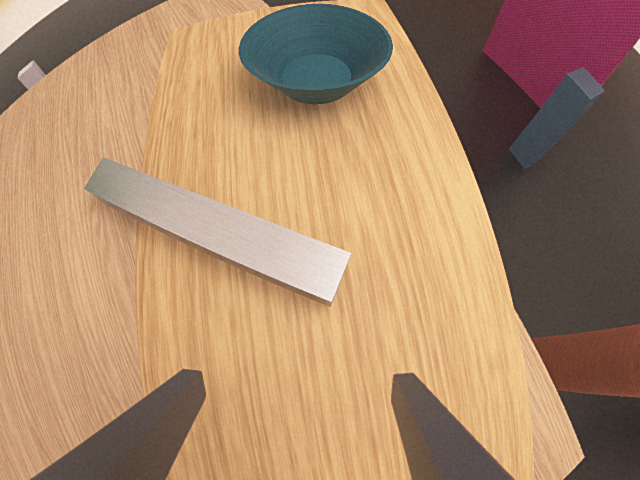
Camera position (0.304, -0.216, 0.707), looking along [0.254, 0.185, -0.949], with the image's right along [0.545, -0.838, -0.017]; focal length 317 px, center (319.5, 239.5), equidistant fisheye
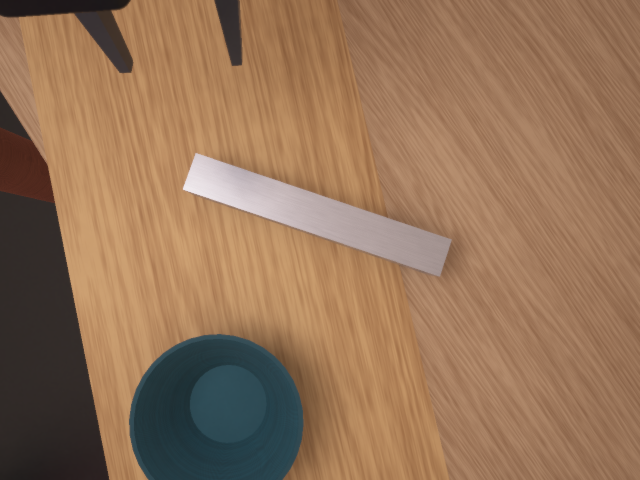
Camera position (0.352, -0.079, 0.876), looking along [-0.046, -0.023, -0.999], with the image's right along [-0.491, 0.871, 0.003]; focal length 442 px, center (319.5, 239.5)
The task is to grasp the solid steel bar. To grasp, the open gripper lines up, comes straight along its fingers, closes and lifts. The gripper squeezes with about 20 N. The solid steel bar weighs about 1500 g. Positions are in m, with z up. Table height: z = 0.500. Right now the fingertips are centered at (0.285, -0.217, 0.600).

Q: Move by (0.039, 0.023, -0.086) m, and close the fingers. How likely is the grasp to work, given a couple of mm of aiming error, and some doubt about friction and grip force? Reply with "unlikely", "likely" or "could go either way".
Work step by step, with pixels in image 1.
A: Open fingertips: (261, 293) and (365, 293)
Their height above the table: 0.014 m
Way in: clear.
The fingers overlap it by 0.016 m from their tips.
They meet a corner or a slope.
That's too steep for friction to hold.
Answer: unlikely

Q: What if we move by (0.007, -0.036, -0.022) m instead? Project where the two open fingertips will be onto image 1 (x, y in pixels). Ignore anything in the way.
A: (305, 413) and (458, 402)

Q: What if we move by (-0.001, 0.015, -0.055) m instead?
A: (219, 355) and (343, 358)

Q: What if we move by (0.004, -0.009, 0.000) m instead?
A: (231, 389) and (420, 387)

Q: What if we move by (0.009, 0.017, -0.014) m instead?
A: (196, 334) and (359, 337)

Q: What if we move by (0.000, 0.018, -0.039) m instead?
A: (204, 350) and (340, 354)

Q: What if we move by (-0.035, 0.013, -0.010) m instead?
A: (147, 423) and (305, 441)

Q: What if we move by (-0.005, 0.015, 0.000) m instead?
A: (165, 368) and (345, 378)

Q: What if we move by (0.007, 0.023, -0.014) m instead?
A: (183, 330) and (343, 335)
